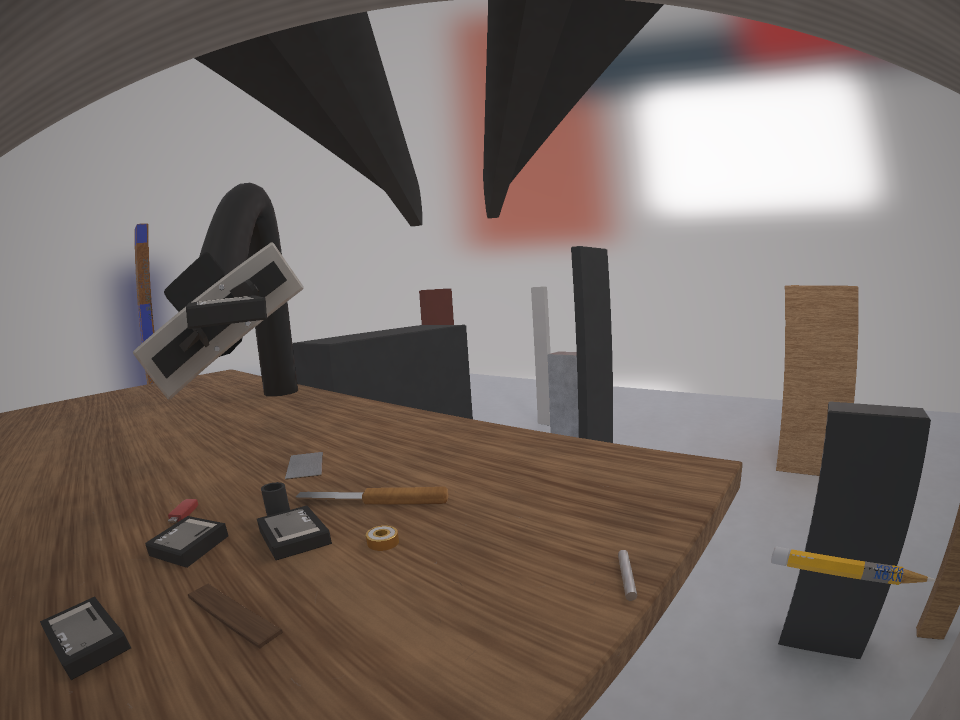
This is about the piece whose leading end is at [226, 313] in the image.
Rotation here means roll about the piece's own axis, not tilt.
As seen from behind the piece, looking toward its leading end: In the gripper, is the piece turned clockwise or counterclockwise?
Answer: counterclockwise
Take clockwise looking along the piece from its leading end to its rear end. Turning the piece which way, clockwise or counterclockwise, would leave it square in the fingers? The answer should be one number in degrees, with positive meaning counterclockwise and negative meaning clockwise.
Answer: 31
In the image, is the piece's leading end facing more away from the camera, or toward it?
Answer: toward
